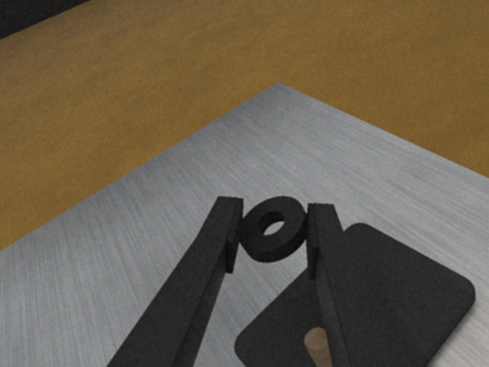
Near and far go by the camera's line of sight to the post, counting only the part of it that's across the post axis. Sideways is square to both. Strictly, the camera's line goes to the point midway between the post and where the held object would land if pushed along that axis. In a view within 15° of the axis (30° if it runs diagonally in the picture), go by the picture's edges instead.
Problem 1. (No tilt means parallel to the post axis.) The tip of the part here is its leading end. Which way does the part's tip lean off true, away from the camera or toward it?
Toward

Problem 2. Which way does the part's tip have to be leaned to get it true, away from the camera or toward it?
Away

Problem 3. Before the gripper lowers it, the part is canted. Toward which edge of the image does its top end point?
Left

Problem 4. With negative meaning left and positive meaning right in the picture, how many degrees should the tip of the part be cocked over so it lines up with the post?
-4°

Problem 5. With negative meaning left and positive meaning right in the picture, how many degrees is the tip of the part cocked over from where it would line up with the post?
4°

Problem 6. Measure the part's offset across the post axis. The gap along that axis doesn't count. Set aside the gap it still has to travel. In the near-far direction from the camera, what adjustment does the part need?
Move it nearer the camera.
